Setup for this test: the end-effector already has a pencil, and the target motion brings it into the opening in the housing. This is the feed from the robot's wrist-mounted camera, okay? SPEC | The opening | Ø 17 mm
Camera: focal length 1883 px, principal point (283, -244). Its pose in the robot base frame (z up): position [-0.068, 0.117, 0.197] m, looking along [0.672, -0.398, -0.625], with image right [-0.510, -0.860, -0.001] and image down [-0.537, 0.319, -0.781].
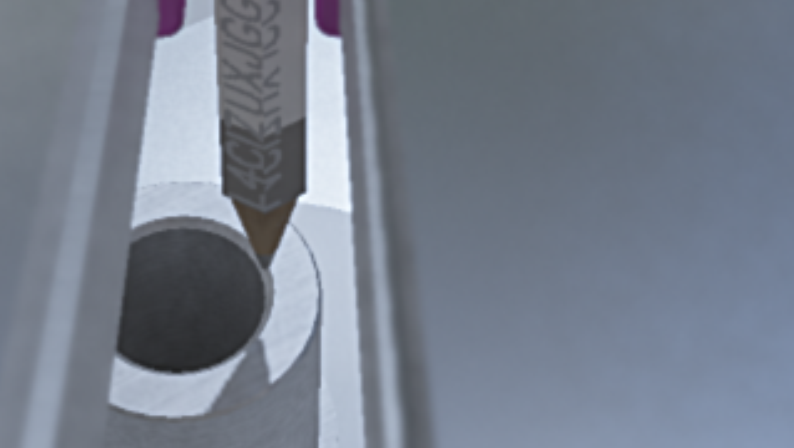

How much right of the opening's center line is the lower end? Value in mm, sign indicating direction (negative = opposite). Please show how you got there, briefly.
Lower end at (265, 266), opening at (180, 292)
Gap along the axis ≈ 6.0 mm
Pushed straight in, it lands at (266, 303)
Its miss has a component of 85.6 px right
Scale that way ≈ 10.1 px/mm
Offset = 85.6 / 10.1 = 8.5 mm
Answer: 8.5
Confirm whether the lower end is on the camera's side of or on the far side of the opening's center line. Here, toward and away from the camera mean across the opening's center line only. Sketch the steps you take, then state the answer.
Lower end at (265, 266), opening at (180, 292)
Gap along the axis ≈ 6.0 mm
Pushed straight in, it lands at (266, 303)
Its miss has a component of 14.7 px towards the camera
Scale that way ≈ 8.56 px/mm
Offset = 14.7 / 8.56 = 1.7 mm
Answer: camera's side
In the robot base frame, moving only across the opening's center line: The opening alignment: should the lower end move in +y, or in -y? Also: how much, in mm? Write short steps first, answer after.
Move right ≈ -8.5 mm, along [-0.46, -0.89, 0.00]
Move away from the camera ≈ 1.7 mm, along [0.89, -0.46, 0.00]
y: -8.5 × -0.89 + 1.7 × -0.46 = 6.8 mm
Answer: +y, 6.8 mm
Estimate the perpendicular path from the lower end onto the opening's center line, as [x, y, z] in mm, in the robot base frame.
[5.4, 6.7, 0.0]
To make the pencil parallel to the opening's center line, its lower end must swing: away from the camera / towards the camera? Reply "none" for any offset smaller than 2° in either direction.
none
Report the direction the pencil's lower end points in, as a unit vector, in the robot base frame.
[-0.01, 0.00, -1.00]
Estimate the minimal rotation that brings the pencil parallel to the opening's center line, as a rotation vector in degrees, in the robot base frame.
[0, 0, 0]
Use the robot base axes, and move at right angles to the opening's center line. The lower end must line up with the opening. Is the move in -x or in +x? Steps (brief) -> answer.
Move right ≈ -8.5 mm, along [-0.46, -0.89, 0.00]
Move away from the camera ≈ 1.7 mm, along [0.89, -0.46, 0.00]
x: -8.5 × -0.46 + 1.7 × 0.89 = 5.4 mm
Answer: +x
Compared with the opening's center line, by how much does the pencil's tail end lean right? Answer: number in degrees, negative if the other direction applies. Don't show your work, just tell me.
0
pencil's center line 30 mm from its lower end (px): (261, 53)
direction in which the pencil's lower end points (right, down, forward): [0.01, 0.78, 0.62]
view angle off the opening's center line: 36°
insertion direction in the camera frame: [0.00, 0.78, 0.62]
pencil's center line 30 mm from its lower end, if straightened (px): (263, 54)
